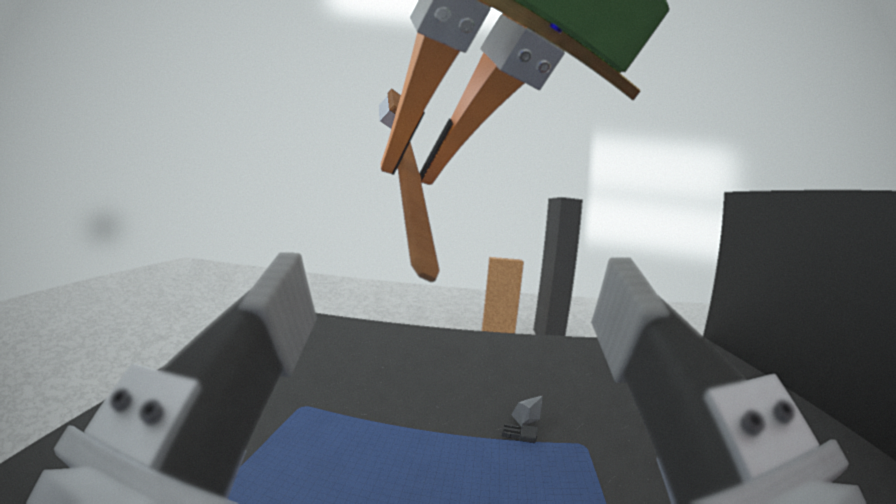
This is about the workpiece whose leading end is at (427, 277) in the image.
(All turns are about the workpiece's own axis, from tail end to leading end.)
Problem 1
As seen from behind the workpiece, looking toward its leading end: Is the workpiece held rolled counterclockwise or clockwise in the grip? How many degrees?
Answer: Counterclockwise, 17.9°
